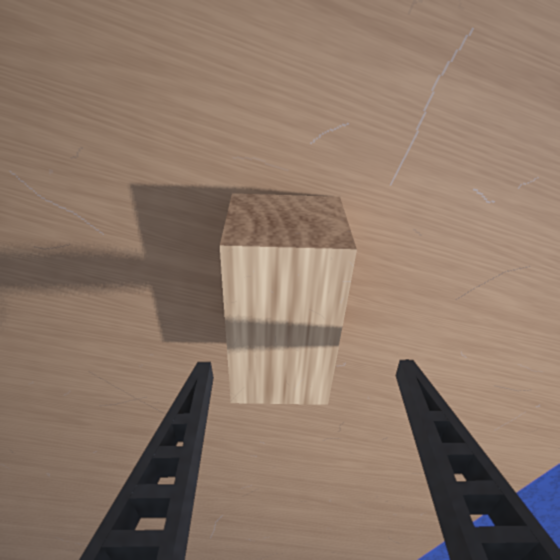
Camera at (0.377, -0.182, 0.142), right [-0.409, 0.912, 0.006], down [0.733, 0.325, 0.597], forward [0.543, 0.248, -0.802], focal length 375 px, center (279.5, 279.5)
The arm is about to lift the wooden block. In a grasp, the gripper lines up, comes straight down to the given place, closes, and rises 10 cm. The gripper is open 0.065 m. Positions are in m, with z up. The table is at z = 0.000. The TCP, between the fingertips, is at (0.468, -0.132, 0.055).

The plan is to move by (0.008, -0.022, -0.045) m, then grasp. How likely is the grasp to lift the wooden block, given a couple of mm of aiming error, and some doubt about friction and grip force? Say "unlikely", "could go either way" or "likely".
unlikely

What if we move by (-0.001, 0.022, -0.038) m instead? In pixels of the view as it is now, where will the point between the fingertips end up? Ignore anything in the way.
(344, 313)

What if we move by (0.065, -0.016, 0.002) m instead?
(203, 453)

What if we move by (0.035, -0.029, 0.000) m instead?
(197, 403)
